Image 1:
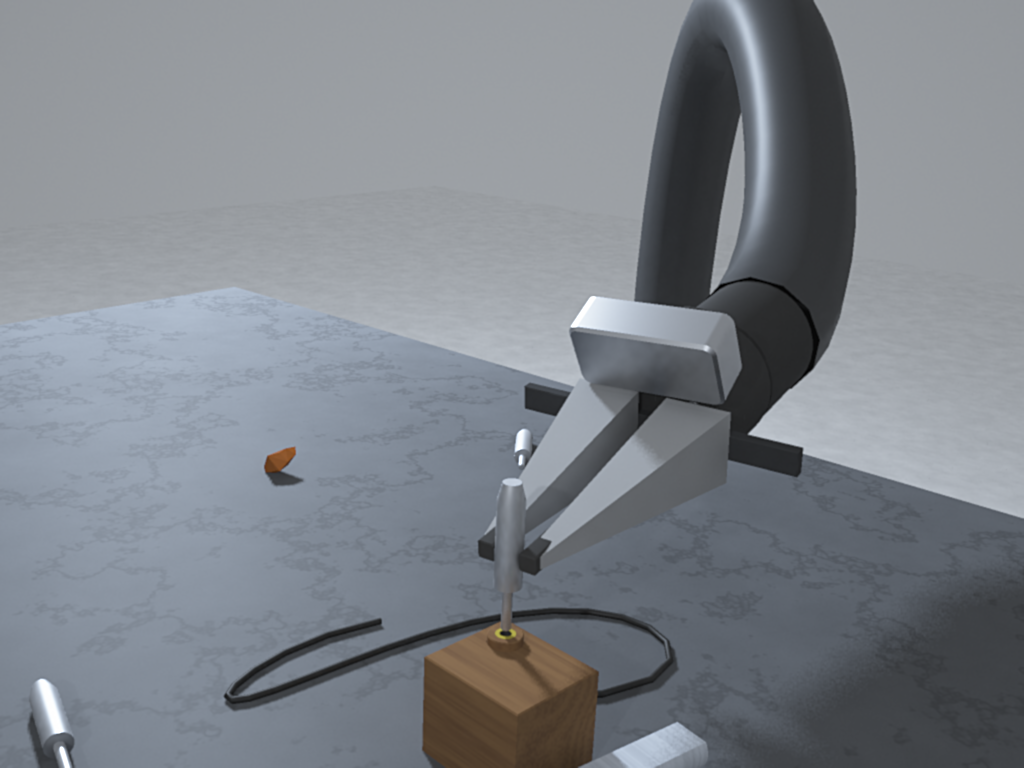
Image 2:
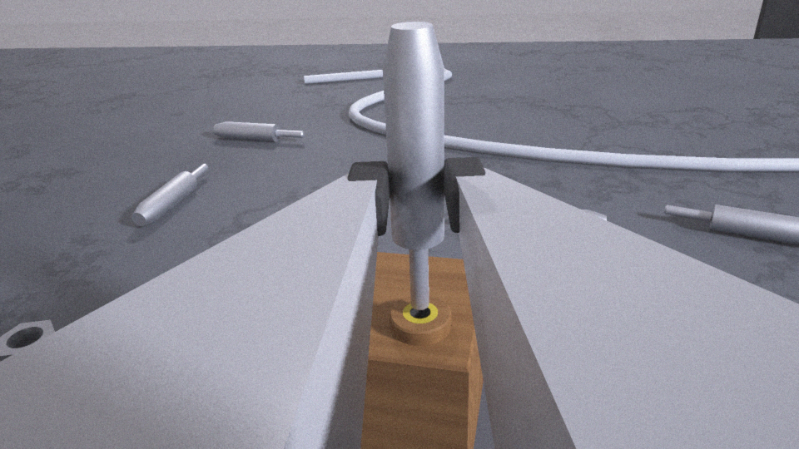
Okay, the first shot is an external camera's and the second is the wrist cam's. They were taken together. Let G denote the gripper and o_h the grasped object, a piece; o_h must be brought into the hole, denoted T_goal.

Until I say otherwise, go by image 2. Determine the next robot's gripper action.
It's lined up and straight, so guide it straight in.
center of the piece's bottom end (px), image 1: (505,629)
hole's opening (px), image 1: (505,633)
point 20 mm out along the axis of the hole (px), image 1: (507,585)
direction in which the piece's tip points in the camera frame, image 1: [-0.04, 0.95, 0.30]
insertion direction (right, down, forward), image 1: [-0.04, 0.95, 0.30]
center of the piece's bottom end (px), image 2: (420,306)
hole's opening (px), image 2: (420,312)
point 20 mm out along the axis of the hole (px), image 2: (417,234)
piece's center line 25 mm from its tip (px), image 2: (417,205)
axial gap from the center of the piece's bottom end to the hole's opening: 1.7 mm
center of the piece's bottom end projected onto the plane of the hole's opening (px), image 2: (420,312)
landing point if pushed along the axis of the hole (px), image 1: (505,633)
